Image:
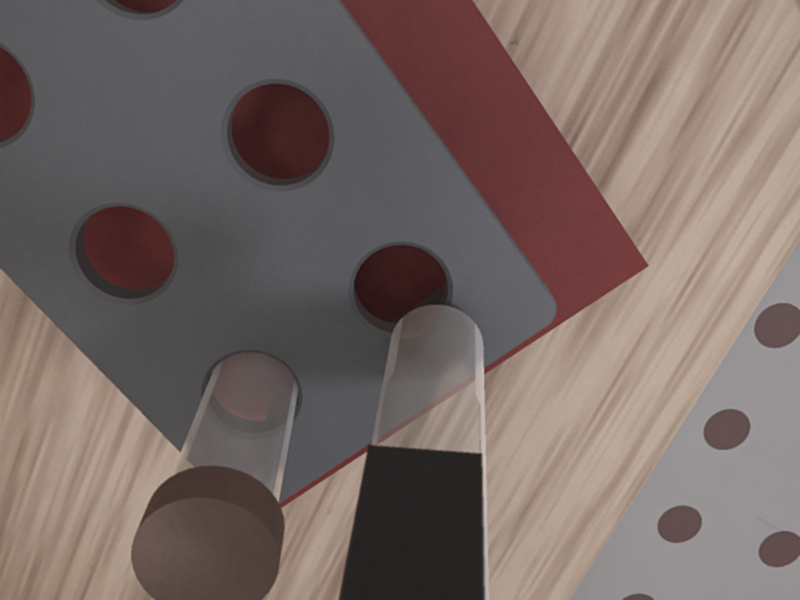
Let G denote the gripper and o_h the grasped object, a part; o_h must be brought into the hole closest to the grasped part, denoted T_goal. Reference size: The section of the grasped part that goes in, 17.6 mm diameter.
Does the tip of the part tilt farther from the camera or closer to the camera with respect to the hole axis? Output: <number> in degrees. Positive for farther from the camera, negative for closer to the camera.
-3

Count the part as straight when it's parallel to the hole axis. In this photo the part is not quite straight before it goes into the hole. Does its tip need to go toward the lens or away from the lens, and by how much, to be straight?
Away from the lens, 3°

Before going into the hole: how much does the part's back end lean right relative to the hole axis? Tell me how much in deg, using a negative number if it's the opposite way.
-6

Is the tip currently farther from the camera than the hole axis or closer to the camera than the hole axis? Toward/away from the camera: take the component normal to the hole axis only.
farther

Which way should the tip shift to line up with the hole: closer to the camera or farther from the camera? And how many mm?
10.5 mm closer

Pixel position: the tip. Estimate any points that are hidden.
x=436, y=344

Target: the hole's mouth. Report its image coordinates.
x=400, y=291

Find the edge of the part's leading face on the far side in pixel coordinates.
x=441, y=380

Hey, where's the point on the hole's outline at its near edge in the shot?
x=395, y=246

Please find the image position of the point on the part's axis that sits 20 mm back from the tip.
x=432, y=398

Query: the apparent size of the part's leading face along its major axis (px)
83

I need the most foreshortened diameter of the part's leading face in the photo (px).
73

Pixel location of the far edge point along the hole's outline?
x=406, y=335

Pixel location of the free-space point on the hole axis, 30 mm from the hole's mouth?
x=406, y=359

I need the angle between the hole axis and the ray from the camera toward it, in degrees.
21

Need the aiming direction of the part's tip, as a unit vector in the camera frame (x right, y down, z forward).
[0.07, -0.42, 0.90]

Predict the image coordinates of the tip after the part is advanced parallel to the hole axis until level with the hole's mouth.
x=436, y=338

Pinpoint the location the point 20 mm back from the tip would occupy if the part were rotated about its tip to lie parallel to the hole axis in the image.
x=444, y=393

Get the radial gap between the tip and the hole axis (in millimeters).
11.9
